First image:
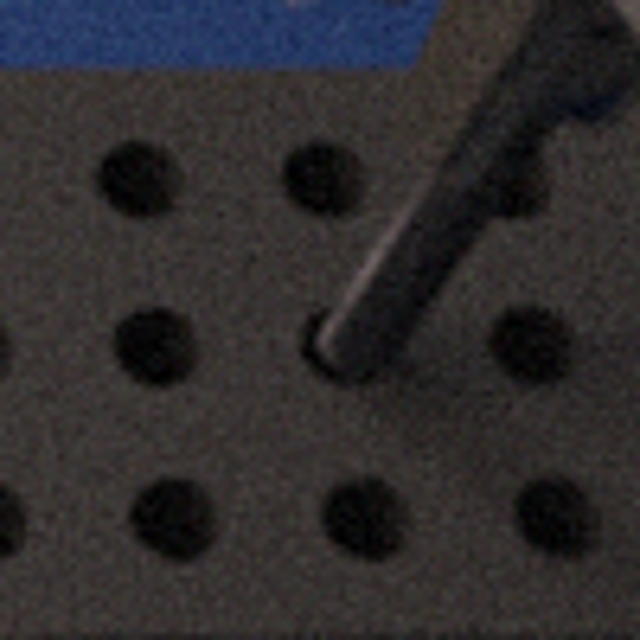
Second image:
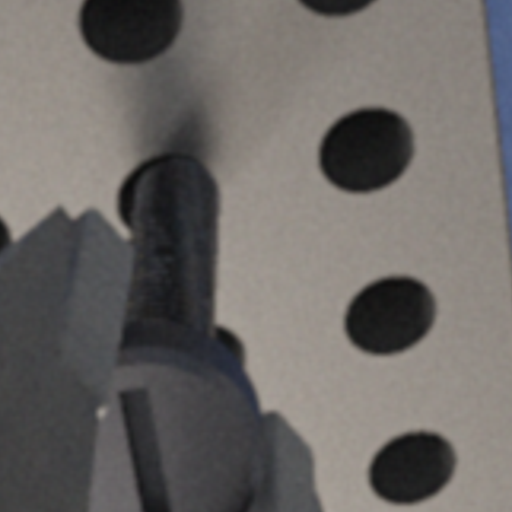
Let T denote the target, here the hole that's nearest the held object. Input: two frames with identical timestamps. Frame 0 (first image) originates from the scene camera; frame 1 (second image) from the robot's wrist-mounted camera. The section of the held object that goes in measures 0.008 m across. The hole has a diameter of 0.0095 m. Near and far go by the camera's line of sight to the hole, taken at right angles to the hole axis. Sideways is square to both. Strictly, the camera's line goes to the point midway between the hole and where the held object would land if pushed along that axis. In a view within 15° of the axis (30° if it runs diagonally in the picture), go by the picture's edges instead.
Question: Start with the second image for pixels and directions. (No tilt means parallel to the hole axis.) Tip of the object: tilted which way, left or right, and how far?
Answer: 8° to the right

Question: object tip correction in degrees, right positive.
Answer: -8

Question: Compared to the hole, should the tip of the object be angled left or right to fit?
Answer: Left.

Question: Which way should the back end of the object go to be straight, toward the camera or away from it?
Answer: Away from the camera, by 16°.

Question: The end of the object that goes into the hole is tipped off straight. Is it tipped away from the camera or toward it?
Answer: away

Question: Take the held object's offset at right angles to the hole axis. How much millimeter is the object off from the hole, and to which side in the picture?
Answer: 1.1 mm to the right

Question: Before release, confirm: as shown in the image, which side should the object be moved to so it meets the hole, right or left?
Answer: Left
